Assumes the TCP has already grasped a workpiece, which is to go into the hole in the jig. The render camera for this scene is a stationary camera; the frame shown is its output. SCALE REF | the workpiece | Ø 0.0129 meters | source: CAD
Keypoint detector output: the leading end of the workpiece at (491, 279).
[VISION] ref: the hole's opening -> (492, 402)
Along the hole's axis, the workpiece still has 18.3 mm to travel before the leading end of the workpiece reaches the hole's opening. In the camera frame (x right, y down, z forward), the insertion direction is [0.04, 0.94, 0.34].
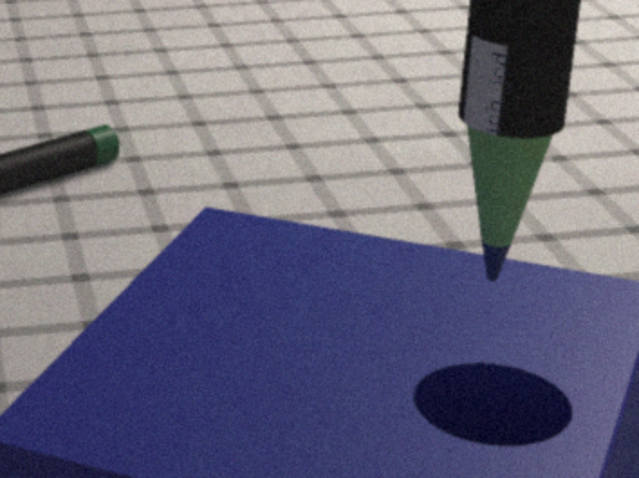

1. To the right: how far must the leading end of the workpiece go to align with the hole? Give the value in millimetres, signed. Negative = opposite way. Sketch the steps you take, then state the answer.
Bottom at (491, 279), hole at (492, 402)
Gap along the axis ≈ 18.3 mm
Pushed straight in, it lands at (484, 400)
Its miss has a component of 8.0 px to the left
Scale that way ≈ 7.76 px/mm
Offset = 8.0 / 7.76 = 1.0 mm
Final answer: 1.0
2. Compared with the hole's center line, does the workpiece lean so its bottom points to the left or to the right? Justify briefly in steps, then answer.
Bottom at (491, 279)
30 mm back along its center line: (517, 61)
If it were straight, that would be at (505, 61)
The difference has a component of 12.1 px to the right
At about 8.43 px/mm, that's 12.1 / 8.43 = 1.4 mm
Its rear end leans asin(1.4 / 30) = 3° that way, so its bottom points to the left
Final answer: Left
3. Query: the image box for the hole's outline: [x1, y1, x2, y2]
[414, 362, 572, 446]
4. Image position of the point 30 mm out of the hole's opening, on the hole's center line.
(505, 198)
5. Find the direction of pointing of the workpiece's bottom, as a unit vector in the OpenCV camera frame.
[-0.01, 0.94, 0.35]
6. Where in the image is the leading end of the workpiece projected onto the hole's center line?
(499, 280)
